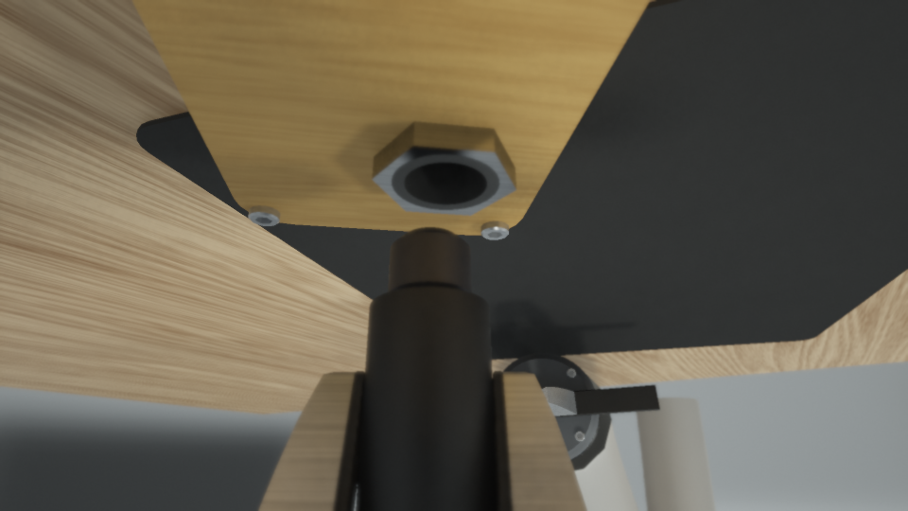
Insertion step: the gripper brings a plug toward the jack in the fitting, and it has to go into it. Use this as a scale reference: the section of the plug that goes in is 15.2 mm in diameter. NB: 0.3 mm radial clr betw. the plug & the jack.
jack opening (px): [445, 184]
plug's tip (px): [430, 240]
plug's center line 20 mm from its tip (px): [429, 341]
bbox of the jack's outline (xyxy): [404, 161, 487, 204]
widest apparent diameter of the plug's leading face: 55 px
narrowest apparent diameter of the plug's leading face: 26 px
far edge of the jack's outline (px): [444, 204]
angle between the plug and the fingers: 16 degrees
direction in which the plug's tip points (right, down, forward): [-0.01, -0.90, 0.44]
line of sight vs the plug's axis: 62 degrees
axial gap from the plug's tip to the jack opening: 9.5 mm
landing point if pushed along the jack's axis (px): [431, 197]
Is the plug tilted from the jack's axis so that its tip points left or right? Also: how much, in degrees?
0 degrees
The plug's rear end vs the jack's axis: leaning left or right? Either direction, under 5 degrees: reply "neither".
neither
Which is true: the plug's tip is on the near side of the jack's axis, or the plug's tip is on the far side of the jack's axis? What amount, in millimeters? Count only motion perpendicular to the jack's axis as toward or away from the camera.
far side, 4.9 mm
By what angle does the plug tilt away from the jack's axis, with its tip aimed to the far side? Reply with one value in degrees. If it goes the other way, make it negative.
3
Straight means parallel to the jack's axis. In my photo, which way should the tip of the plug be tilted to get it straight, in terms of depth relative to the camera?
Toward the camera
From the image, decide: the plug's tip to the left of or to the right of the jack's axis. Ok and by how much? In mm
left, 2.7 mm
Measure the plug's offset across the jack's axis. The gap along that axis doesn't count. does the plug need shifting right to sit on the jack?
yes
